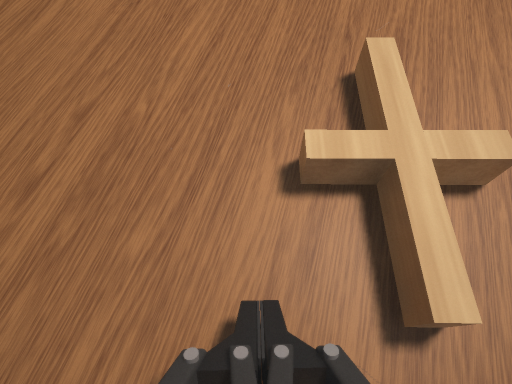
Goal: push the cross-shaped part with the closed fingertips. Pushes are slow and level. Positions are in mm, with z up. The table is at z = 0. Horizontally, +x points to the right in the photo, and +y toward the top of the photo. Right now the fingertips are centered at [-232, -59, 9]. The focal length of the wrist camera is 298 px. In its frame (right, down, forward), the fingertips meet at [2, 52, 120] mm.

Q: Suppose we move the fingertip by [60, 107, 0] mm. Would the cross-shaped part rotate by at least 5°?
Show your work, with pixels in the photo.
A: The push goes from [260, 321] to [364, 114].
In the photo, it goes mostly up.
The center of mass is at [398, 158]. Projected to the push's height, it's at [395, 162].
The push's line passes left of the center of mass.
Pushing up, left of the center of mass, turns it clockwise.
Answer: Yes

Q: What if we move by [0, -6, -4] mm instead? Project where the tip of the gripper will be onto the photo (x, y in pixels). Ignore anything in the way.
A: [260, 338]

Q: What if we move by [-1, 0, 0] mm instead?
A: [258, 321]

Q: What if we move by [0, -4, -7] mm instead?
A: [260, 334]
